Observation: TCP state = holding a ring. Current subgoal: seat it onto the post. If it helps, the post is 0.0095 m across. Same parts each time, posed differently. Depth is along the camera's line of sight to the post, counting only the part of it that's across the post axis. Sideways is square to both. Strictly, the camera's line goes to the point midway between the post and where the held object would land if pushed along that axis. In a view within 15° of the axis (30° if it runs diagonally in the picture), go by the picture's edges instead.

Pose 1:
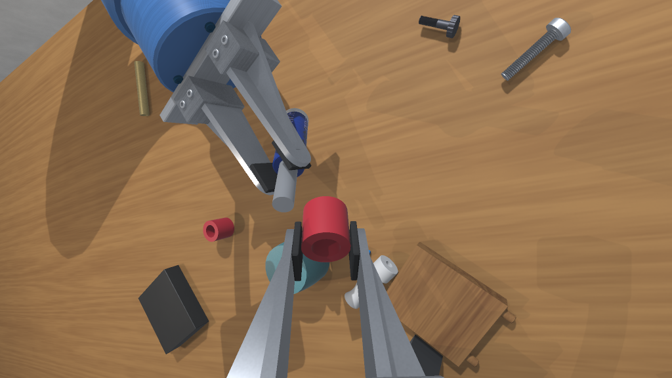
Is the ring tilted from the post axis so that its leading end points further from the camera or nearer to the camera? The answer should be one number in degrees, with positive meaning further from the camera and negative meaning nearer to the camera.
-1.8

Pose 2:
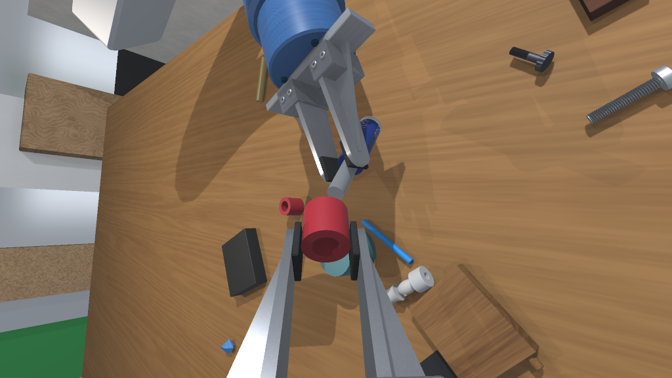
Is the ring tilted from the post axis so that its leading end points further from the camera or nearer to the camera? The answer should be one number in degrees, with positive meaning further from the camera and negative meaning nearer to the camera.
8.3
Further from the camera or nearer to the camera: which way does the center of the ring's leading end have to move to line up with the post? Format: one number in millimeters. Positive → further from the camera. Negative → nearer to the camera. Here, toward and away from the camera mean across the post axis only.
15

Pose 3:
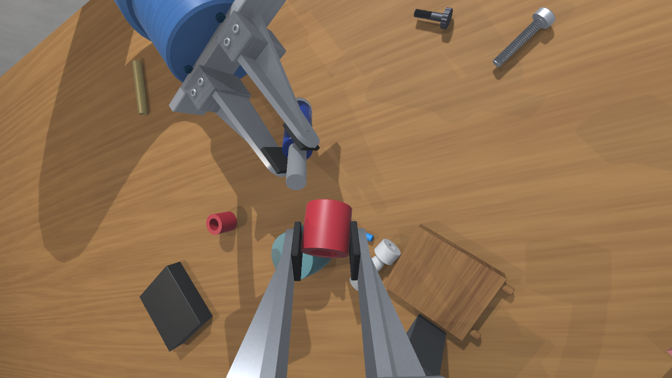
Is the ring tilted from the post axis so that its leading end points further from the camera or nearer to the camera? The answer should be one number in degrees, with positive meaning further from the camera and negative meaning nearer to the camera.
-27.8
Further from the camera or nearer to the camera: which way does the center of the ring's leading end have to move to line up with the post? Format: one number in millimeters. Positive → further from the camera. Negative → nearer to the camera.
2

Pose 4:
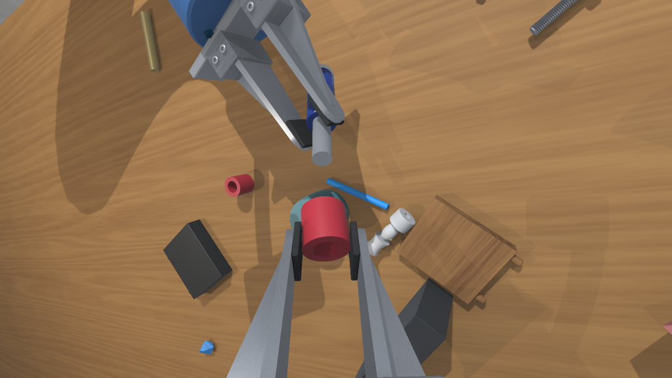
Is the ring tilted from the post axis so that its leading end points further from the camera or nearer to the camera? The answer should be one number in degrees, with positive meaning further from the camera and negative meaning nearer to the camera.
-0.1
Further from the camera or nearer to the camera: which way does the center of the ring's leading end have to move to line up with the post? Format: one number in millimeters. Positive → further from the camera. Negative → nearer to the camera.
-5
